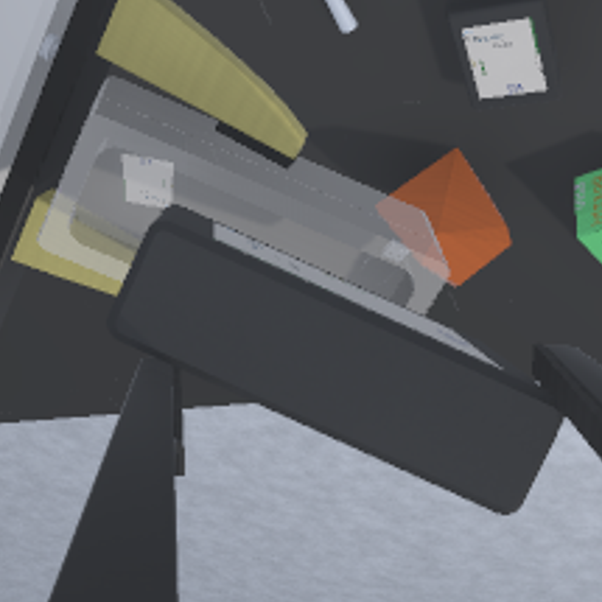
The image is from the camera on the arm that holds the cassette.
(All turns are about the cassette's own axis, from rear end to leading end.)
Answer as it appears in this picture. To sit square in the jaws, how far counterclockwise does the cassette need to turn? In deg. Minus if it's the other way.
+26
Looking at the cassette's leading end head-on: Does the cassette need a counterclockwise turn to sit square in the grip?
no
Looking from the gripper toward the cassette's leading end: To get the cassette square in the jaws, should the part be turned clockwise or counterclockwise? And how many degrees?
counterclockwise, 26°
